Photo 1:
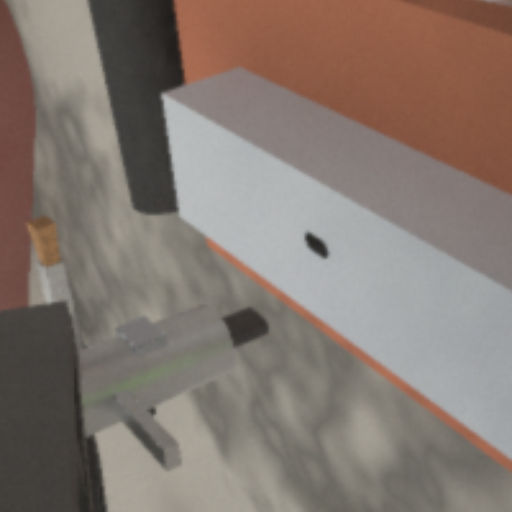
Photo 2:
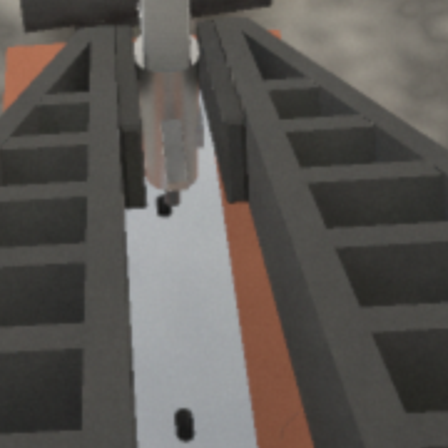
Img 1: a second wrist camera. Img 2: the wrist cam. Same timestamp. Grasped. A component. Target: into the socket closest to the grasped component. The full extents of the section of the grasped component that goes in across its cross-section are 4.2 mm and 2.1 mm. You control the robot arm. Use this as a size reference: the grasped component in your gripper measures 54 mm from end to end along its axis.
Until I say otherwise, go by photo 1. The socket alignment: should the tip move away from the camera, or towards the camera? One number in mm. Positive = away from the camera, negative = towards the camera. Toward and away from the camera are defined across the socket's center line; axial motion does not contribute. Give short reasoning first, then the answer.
Photo 1: tip at [258, 320], socket at [316, 245]
Photo 2: tip at [172, 195], socket at [164, 206]
Let g be the gap along the axis, d the offset away from photo 1's camera, and s the offset downward in photo 1
s ≈ 5.1 mm
In photo 1 it looks 8.3 mm out along the axis: 0.88 g + 0.47 d - 0.01 s = 8.3
In photo 2 it looks 1.3 mm across the axis (right is positive): -0.61 d - 0.79 s = 1.3
Solving: g = 14.2 mm, d = -8.7 mm
So: 8.7
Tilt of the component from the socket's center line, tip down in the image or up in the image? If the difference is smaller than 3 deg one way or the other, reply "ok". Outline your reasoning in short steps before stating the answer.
Tip at [258, 320]
20 mm back along its center line: [84, 392]
If it were straight, that would be at [84, 392]
The difference has a component of 0.0 px up in the image
At about 10.32 px/mm, that's 0.0 / 10.32 = 0.0 mm
Its rear end leans asin(0.0 / 20) = 0° that way
So: ok
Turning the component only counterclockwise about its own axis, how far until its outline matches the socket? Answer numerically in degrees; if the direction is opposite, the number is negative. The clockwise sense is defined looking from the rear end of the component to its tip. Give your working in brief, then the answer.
Across its tip, its midline runs from [257, 311] to [259, 328]
Matched to the socket, that would run from [257, 311] to [259, 328]
So it's rolled about 0°
So: 0
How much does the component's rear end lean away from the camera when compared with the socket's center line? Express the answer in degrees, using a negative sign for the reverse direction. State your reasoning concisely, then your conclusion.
Tip at [258, 320]
20 mm back along its center line: [84, 392]
If it were straight, that would be at [84, 392]
The difference has a component of 0.0 px away from the camera
At about 2.63 px/mm, that's 0.0 / 2.63 = 0.0 mm
Its rear end leans asin(0.0 / 20) = 0° that way
So: 0
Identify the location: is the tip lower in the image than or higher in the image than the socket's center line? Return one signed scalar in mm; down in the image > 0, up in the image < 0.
5.1
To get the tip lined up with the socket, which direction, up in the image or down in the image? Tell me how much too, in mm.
5.1 mm up
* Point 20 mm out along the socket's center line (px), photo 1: [162, 307]
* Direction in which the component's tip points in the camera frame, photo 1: [0.90, -0.33, 0.29]
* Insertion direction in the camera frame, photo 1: [0.90, -0.33, 0.29]
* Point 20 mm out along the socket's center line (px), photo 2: [159, 112]
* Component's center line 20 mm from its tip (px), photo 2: [167, 89]
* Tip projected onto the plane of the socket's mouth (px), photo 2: [175, 260]
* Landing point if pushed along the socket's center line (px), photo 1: [371, 273]
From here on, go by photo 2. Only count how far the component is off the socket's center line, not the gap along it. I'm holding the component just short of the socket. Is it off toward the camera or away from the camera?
It's off toward the camera.
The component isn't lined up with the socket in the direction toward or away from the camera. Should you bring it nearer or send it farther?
Farther
